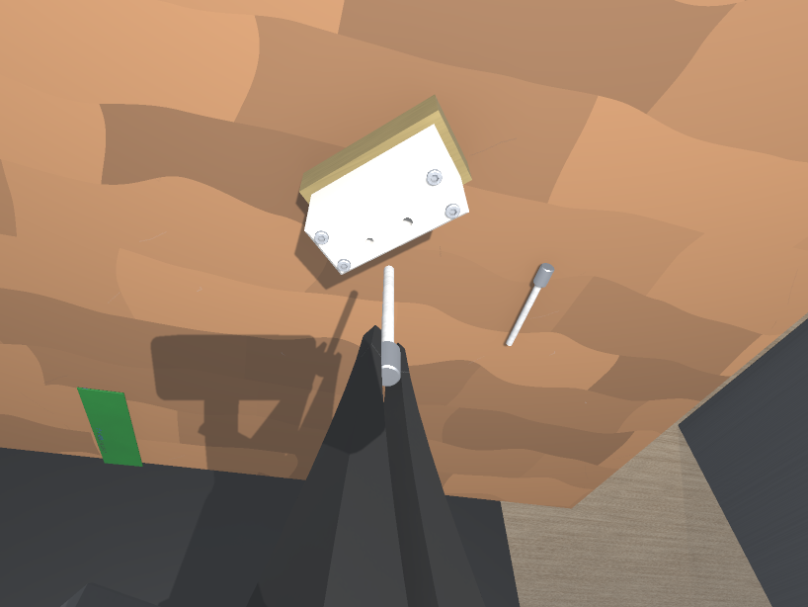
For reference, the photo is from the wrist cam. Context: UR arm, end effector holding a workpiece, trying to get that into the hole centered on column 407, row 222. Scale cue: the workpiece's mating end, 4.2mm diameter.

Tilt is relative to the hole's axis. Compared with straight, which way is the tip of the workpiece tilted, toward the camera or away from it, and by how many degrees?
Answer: Away from the camera, 9°
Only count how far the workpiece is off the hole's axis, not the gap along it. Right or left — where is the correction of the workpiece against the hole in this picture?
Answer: Right
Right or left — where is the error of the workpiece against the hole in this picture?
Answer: Left
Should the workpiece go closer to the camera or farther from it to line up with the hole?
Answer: Closer
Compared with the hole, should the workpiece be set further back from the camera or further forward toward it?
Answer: Further forward
